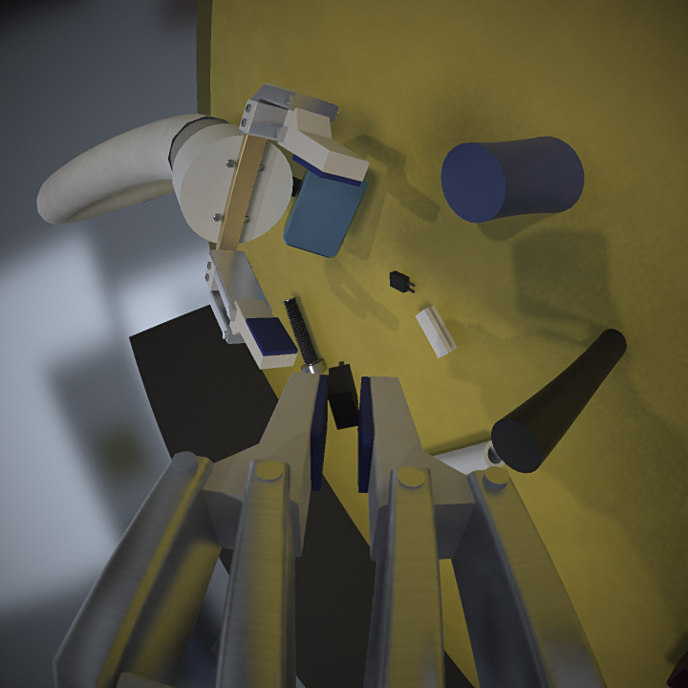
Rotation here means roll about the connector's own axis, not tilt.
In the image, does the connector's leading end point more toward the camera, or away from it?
Away

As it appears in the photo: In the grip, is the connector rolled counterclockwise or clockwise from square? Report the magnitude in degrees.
Counterclockwise, 15.7°

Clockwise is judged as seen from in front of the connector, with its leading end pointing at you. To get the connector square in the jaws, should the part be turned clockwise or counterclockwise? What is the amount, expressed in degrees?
Counterclockwise, 15.7°
